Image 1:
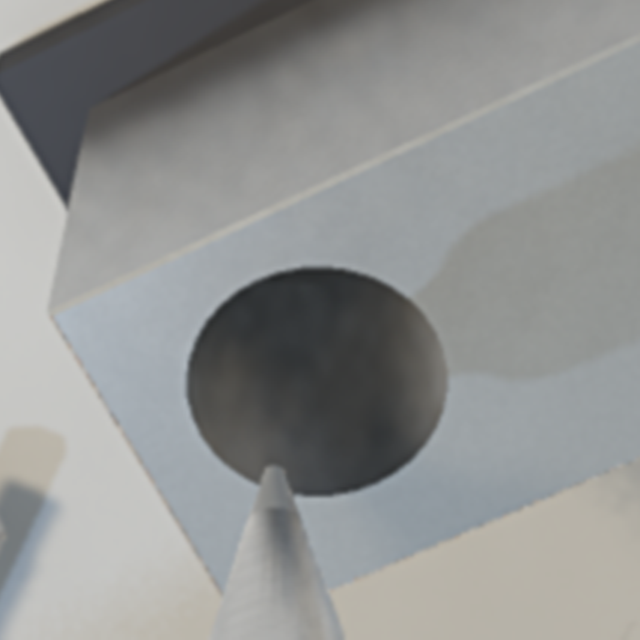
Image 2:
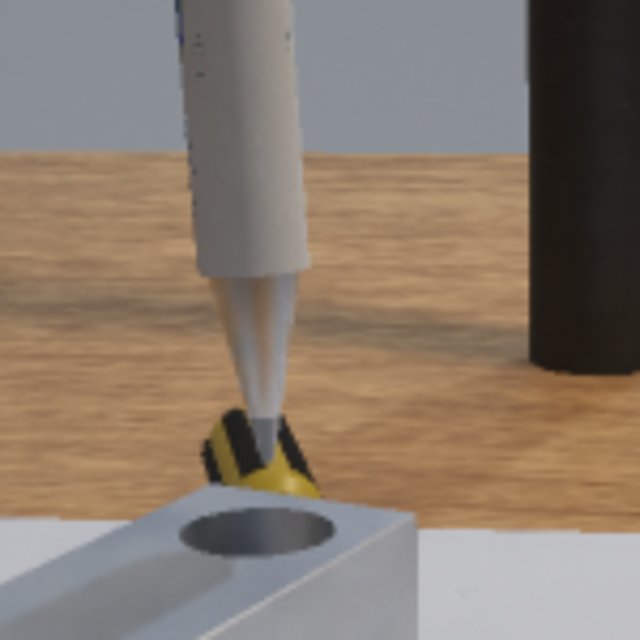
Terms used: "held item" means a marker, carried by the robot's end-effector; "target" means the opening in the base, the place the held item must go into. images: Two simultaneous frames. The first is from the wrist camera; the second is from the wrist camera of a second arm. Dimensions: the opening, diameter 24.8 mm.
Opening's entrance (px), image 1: (316, 384)
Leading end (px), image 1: (273, 473)
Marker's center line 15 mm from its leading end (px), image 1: (276, 593)
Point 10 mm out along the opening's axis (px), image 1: (321, 445)
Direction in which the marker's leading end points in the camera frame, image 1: [0.01, -0.36, 0.93]
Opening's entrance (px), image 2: (257, 531)
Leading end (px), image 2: (268, 462)
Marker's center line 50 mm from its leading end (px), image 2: (243, 139)
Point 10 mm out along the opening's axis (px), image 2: (254, 470)
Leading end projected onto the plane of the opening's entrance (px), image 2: (270, 521)
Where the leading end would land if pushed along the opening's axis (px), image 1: (272, 412)
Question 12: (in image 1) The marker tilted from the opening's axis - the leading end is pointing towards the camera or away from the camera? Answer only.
Towards
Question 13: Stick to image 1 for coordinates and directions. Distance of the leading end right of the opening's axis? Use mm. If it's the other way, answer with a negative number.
-4
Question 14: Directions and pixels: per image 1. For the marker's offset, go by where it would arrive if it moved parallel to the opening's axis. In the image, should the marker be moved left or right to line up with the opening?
Right
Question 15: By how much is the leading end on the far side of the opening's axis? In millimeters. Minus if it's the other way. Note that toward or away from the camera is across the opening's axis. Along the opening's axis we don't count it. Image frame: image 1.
3
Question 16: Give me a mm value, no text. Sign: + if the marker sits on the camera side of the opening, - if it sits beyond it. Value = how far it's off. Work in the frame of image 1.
-3
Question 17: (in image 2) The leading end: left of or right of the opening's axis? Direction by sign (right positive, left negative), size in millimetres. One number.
2
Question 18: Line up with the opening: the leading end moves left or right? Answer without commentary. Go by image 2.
Left
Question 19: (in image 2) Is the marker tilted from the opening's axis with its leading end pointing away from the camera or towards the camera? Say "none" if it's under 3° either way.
Towards
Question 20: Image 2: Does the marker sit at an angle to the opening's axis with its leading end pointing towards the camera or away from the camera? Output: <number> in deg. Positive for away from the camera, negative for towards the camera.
-4
